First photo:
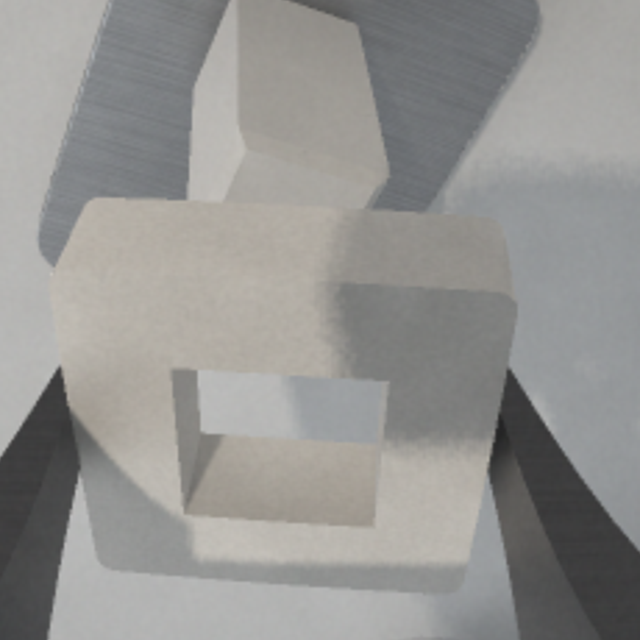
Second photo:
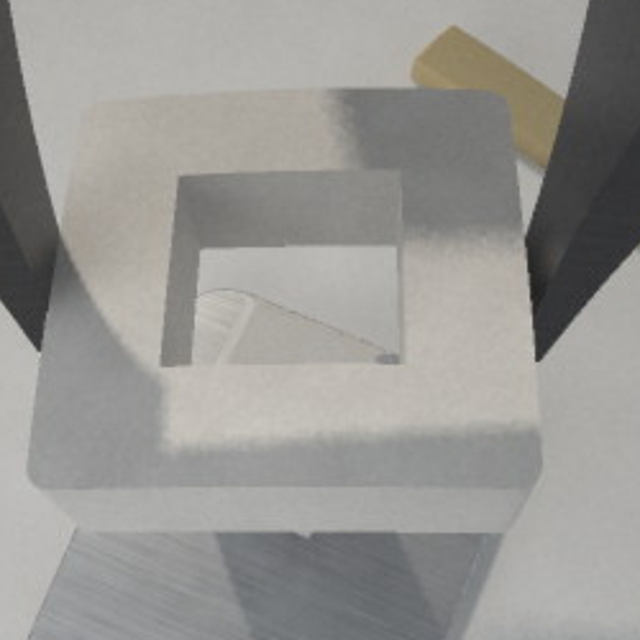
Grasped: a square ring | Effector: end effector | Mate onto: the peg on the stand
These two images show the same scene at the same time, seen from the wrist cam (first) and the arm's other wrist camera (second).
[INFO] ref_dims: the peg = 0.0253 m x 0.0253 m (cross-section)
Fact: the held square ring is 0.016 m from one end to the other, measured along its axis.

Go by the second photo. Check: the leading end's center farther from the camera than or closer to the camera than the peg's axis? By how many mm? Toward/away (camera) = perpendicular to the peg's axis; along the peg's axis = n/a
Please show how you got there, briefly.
The second photo: leading end at (295, 330), peg at (290, 386)
The first photo: leading end at (289, 370), peg at (285, 220)
Let g be the gap along the axis, d the offset away from the second photo's camera, and s the offset to the right in the second photo
s ≈ -0.5 mm
In the second photo it looks 7.1 mm out along the axis: 0.31 g + 0.95 d + 0.01 s = 7.1
In the first photo it looks 20.7 mm out along the axis: 0.62 g - 0.77 d + 0.15 s = 20.7
Solving: g = 30.5 mm, d = -2.5 mm
Final answer: 2.5 mm closer
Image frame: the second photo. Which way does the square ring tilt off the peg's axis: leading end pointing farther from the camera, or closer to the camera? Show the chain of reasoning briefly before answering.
Leading end at (295, 330)
10 mm back along its center line: (289, 290)
If it were straight, that would be at (300, 300)
The difference has a component of 8.4 px farther from the camera
At about 7.77 px/mm, that's 8.4 / 7.77 = 1.1 mm
Its back end leans asin(1.1 / 10) = 6° that way, so its leading end points closer to the camera
Final answer: closer
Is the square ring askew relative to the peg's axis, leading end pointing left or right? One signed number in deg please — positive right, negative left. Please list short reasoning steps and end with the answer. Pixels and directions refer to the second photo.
Leading end at (295, 330)
10 mm back along its center line: (289, 290)
If it were straight, that would be at (300, 300)
The difference has a component of 12.3 px left
At about 8.67 px/mm, that's 12.3 / 8.67 = 1.4 mm
Its back end leans asin(1.4 / 10) = 8° that way, so its leading end points right
Final answer: 8
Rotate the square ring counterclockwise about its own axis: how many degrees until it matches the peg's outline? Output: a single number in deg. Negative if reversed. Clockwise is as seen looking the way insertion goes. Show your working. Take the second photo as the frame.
Across its leading end, its midline runs from (90, 337) to (506, 333)
Matched to the peg, that would run from (112, 273) to (496, 403)
So it's rolled about 22° counterclockwise
Final answer: -22
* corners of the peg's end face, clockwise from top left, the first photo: (246, 149), (375, 189), (320, 284), (200, 251)
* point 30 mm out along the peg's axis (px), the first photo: (295, 356)
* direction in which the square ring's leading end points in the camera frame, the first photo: [0.09, -0.64, 0.77]
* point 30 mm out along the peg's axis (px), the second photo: (302, 315)
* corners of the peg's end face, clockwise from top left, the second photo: (255, 304), (377, 355), (326, 472), (200, 419)
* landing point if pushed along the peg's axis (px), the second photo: (284, 399)
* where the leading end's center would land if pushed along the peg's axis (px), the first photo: (280, 232)
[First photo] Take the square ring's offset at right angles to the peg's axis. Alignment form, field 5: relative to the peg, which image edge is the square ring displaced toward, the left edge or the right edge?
Left edge
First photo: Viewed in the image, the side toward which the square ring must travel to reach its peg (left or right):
Right
